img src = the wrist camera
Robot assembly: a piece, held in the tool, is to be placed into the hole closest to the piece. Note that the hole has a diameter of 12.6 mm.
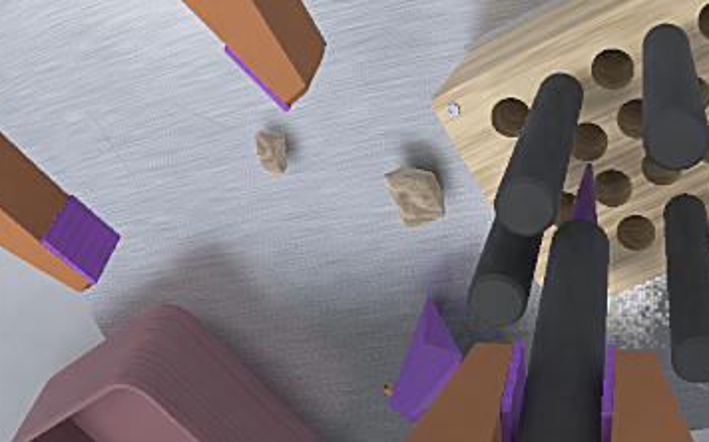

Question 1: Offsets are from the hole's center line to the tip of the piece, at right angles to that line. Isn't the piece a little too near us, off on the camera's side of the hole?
No
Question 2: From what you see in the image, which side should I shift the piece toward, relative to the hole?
The left
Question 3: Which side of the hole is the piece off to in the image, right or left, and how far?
Right, 1.8 mm
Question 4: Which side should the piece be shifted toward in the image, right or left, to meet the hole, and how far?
Left, 1.8 mm
